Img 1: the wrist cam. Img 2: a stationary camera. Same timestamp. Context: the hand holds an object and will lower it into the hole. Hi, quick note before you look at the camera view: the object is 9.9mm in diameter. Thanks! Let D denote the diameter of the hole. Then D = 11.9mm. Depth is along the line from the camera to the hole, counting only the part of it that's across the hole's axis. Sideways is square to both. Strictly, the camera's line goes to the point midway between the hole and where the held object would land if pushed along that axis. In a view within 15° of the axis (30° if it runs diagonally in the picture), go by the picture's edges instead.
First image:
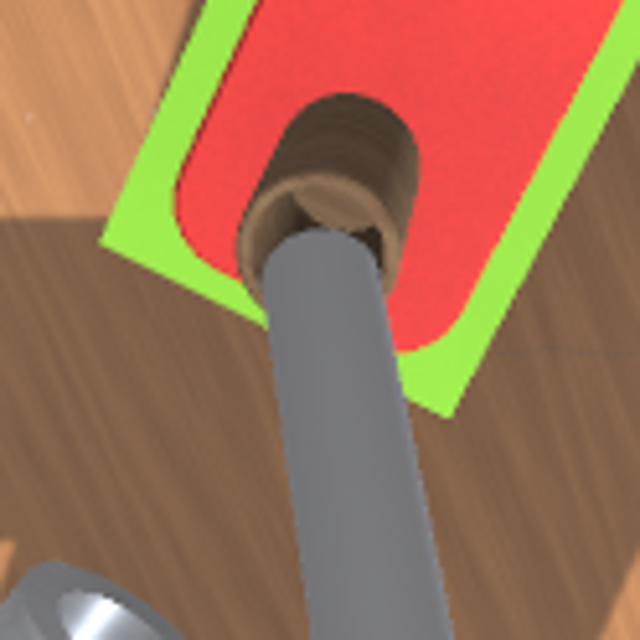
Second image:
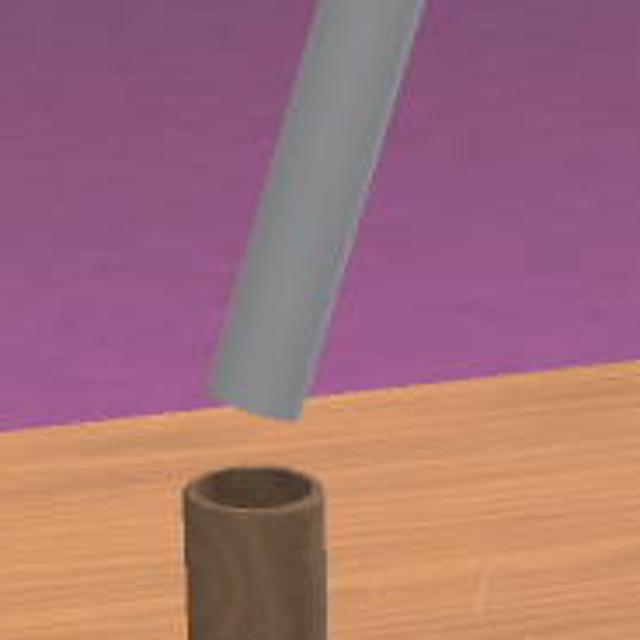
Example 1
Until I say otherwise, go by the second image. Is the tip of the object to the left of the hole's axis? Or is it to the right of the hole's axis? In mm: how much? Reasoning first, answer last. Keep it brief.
Tip at [252, 405], hole at [253, 488]
Gap along the axis ≈ 8.6 mm
Pushed straight in, it lands at [254, 484]
Its miss has a component of 1.1 px to the right
Scale that way ≈ 9.84 px/mm
Offset = 1.1 / 9.84 = 0.1 mm
Answer: 0.1 mm right
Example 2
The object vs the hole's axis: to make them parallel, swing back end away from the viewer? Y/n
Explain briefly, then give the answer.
If it were straight, the object would be seen about 71° from end-on
It's seen about 80° from end-on
Its back end leans 80 - 71 = 9° away from the viewer, so its tip points toward the viewer
Answer: No
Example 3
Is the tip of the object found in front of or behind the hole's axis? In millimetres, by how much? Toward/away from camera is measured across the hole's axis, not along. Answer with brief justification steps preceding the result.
The second image: tip at [252, 405], hole at [253, 488]
The first image: tip at [320, 281], hole at [317, 254]
Let g be the gap along the axis, d the offset away from the second image's camera, and s the offset to the right in the second image
s ≈ 0.1 mm
In the second image it looks 8.4 mm out along the axis: 0.94 g + 0.35 d = 8.4
In the first image it looks 1.0 mm across the axis (right is positive): 0.91 d + 0.42 s = 1.0
Solving: g = 8.5 mm, d = 1.1 mm
Answer: 1.1 mm behind
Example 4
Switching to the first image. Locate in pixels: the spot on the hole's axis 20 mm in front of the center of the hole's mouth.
[295, 317]
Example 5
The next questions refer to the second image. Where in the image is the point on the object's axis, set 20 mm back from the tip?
[308, 215]
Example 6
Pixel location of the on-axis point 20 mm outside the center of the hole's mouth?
[248, 300]
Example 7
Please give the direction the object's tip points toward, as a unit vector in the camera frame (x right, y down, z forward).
[-0.30, 0.93, 0.23]
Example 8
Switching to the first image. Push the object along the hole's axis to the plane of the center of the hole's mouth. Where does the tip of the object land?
[329, 255]
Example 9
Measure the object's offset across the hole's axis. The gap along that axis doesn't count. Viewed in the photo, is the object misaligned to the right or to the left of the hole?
Right
